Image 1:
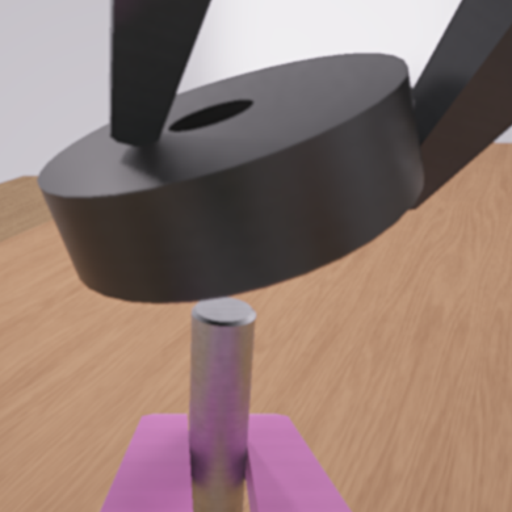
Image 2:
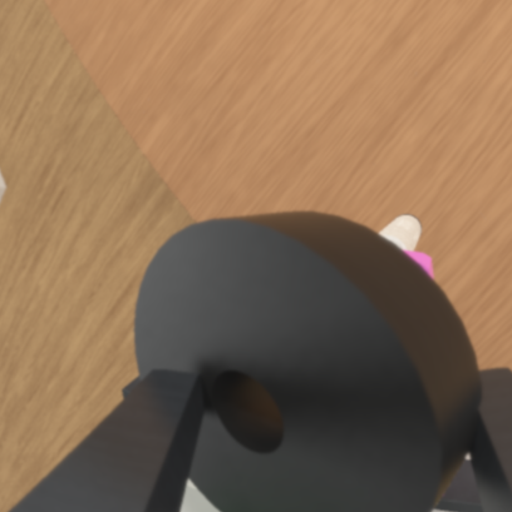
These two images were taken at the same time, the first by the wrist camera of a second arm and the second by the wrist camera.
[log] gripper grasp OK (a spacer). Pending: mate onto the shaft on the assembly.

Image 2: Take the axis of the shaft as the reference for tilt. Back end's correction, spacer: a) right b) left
a
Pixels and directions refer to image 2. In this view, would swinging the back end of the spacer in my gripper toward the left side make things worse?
Yes
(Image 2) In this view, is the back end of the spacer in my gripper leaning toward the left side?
Yes
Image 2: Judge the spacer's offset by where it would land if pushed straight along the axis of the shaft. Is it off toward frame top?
No
